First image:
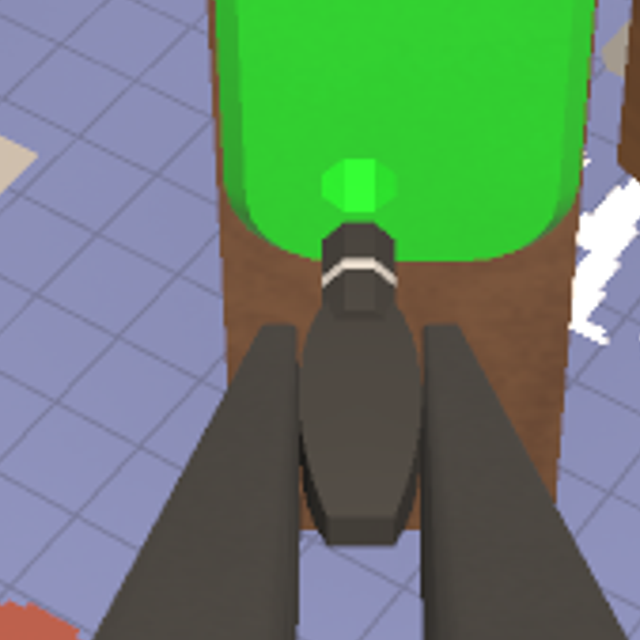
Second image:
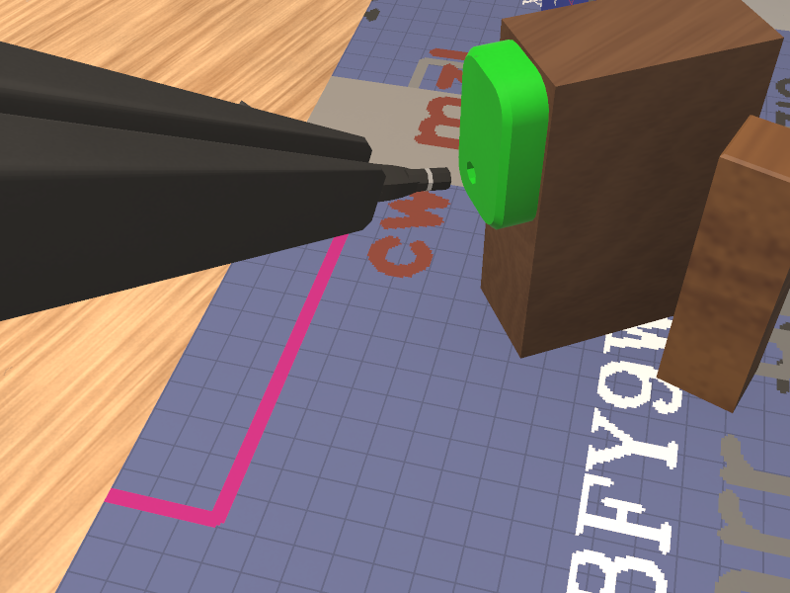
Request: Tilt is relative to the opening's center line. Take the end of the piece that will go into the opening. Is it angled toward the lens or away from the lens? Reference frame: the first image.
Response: Away from the lens
